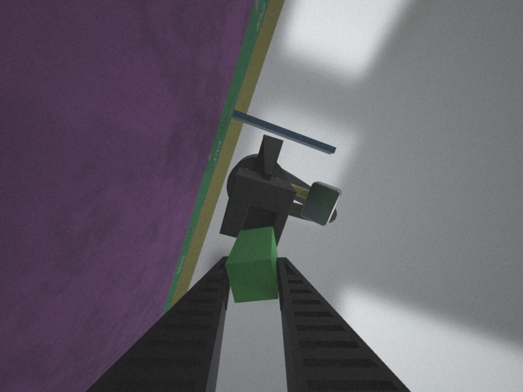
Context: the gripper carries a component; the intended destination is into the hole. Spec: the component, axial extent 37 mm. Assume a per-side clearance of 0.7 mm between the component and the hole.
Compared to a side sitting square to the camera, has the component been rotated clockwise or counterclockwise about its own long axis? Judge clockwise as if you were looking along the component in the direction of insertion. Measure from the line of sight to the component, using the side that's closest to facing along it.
counterclockwise

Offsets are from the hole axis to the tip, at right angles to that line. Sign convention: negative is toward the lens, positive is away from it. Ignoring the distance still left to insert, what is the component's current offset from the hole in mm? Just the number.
2.5

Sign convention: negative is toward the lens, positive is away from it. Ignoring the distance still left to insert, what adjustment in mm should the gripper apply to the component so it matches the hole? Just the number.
-2.5

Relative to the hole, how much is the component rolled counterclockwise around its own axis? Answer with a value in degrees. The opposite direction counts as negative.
27

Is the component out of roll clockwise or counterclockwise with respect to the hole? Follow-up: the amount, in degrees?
counterclockwise, 27°

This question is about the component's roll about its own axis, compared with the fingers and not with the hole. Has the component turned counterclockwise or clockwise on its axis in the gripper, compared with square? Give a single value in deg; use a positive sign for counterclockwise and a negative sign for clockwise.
12

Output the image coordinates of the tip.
[259, 243]

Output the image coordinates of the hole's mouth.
[259, 222]

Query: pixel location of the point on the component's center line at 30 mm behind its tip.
[253, 272]

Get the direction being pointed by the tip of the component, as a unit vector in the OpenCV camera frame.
[0.08, -0.25, 0.97]

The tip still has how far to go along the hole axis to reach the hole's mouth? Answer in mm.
29.1 mm

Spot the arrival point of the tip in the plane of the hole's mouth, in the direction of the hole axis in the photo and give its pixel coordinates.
[259, 225]

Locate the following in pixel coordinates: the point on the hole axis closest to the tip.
[260, 240]

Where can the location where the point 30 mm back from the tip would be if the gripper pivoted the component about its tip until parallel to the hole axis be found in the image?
[259, 274]
